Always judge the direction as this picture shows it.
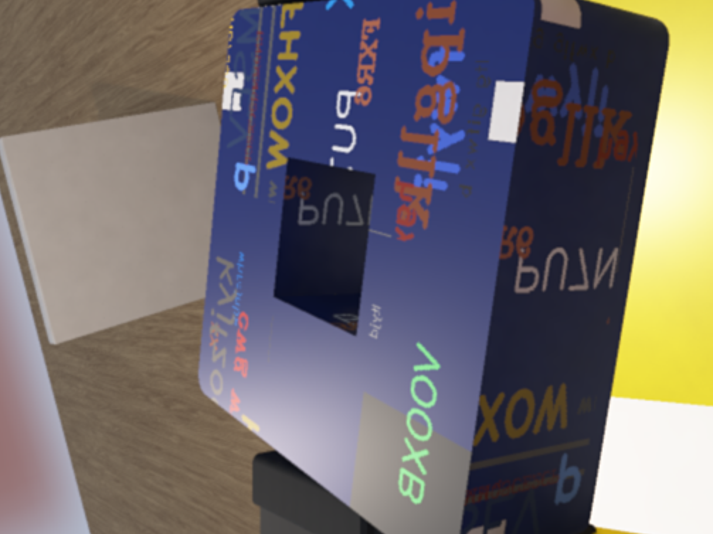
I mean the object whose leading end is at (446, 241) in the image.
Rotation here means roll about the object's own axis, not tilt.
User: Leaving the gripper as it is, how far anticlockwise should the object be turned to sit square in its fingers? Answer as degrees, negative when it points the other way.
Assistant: 10
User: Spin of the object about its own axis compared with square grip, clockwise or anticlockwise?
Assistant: clockwise
